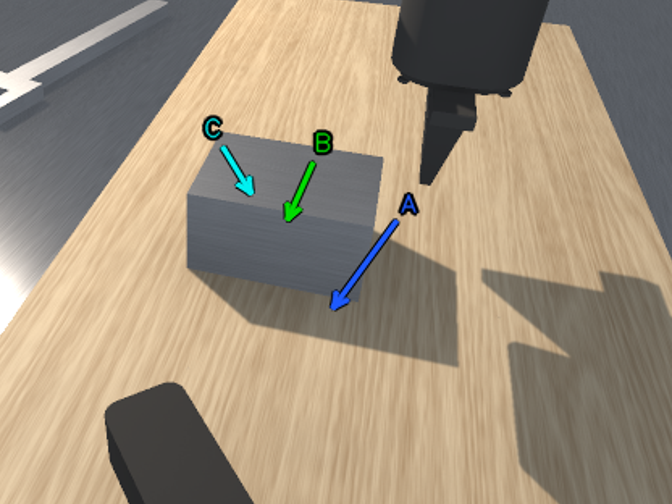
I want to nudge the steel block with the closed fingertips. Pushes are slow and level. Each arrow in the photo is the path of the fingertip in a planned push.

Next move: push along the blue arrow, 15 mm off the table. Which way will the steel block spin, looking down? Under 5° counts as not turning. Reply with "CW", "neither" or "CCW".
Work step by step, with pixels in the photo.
The push goes from (395, 221) to (333, 307).
In the photo, it goes mostly down.
The center of mass is at (285, 212). Projected to the push's height, it's at (284, 221).
The push's line passes right of the center of mass.
Pushing down, right of the center of mass, turns it clockwise.
Answer: CW
